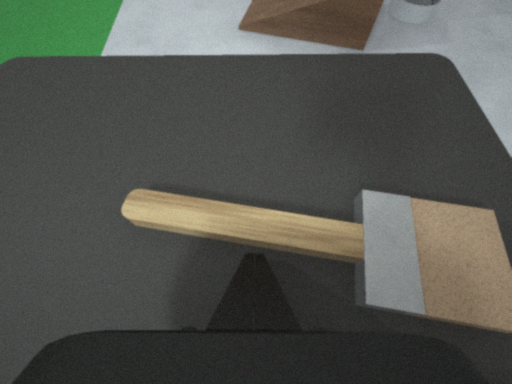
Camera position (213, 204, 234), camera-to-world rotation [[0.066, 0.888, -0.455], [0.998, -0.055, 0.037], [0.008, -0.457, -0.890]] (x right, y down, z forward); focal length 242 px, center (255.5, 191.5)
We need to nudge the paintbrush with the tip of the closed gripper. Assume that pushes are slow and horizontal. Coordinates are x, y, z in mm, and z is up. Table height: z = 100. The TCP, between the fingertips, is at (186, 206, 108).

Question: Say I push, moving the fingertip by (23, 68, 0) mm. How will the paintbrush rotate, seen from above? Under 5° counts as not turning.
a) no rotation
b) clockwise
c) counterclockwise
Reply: c

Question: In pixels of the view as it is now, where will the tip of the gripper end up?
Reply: (398, 296)

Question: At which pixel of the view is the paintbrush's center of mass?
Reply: (354, 243)
